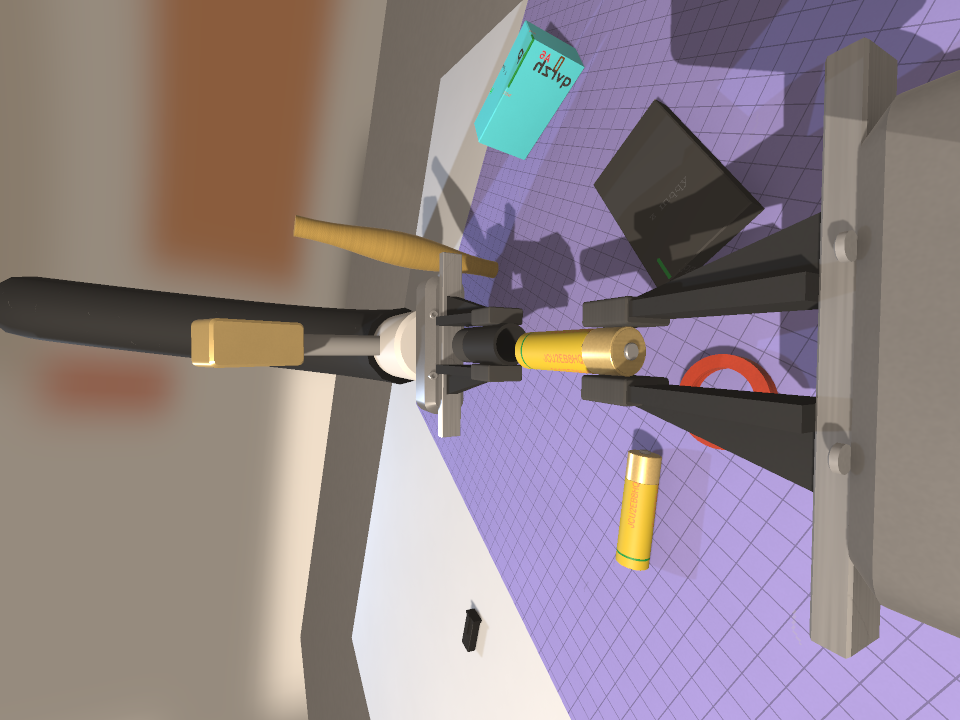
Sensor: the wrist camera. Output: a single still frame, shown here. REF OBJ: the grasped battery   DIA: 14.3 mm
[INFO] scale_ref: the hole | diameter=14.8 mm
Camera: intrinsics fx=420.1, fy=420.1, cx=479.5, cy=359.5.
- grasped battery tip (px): x=529, y=350
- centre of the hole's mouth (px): x=511, y=344
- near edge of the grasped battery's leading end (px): x=514, y=350
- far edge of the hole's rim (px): x=526, y=344
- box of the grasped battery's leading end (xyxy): [514, 332, 544, 368]
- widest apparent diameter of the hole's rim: 35 px
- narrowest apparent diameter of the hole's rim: 30 px
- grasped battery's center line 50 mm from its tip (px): x=629, y=351
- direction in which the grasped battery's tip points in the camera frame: [-0.46, -0.02, 0.89]
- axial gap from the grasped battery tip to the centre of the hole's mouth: 13.7 mm
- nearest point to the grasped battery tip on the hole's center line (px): x=530, y=344
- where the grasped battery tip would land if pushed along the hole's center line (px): x=511, y=350
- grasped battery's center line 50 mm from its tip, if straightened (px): x=629, y=351
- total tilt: 0°
